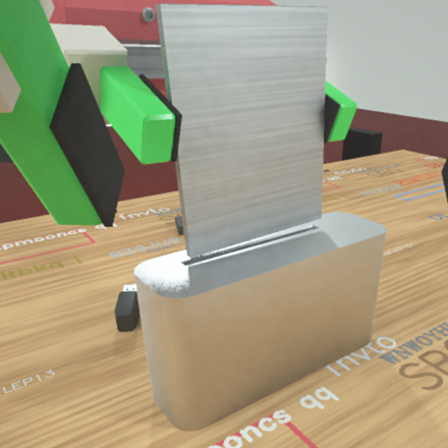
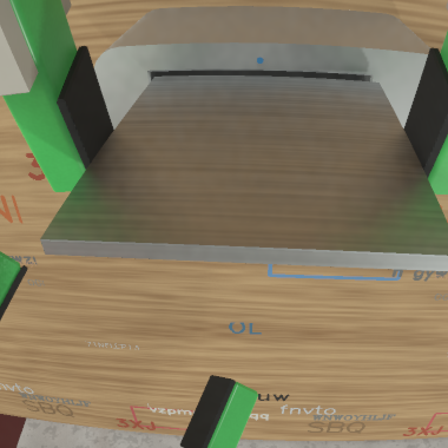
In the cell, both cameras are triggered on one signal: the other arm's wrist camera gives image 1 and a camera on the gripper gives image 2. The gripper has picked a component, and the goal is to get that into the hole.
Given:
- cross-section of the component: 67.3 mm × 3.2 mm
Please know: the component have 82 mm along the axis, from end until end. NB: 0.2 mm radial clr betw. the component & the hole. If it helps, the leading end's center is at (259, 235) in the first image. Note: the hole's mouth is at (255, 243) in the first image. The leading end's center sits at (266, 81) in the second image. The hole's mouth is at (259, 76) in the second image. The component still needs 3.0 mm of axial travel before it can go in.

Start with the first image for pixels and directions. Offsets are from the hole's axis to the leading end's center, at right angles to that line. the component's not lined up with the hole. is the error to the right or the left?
to the right

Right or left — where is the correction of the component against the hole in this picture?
Left

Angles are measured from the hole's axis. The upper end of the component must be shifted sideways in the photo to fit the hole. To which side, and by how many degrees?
Right, 2°

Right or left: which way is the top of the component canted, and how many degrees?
Left, 2 degrees

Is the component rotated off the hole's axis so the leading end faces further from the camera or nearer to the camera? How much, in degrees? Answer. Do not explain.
0°

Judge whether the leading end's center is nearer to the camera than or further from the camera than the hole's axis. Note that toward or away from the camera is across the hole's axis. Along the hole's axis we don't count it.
Further

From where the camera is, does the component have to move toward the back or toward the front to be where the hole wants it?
front
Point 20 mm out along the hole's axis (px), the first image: (255, 196)
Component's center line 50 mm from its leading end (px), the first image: (254, 108)
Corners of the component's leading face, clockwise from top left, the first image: (186, 256), (316, 216), (321, 218), (190, 259)
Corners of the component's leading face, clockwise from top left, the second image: (154, 76), (379, 82), (377, 92), (155, 86)
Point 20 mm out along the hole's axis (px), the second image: (258, 100)
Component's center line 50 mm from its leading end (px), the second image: (257, 157)
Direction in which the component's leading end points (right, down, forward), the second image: [0.07, -0.64, 0.77]
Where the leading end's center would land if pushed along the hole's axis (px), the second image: (266, 77)
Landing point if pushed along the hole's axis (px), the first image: (259, 242)
